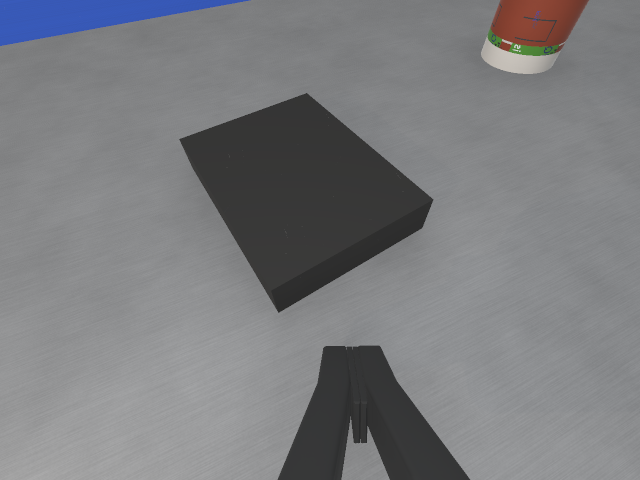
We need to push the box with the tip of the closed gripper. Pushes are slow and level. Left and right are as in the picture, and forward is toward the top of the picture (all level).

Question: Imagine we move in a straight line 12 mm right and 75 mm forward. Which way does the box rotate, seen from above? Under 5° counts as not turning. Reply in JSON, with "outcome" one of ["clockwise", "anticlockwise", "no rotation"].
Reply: {"outcome": "anticlockwise"}

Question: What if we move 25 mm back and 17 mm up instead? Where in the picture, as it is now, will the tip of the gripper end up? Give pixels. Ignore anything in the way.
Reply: [359, 430]
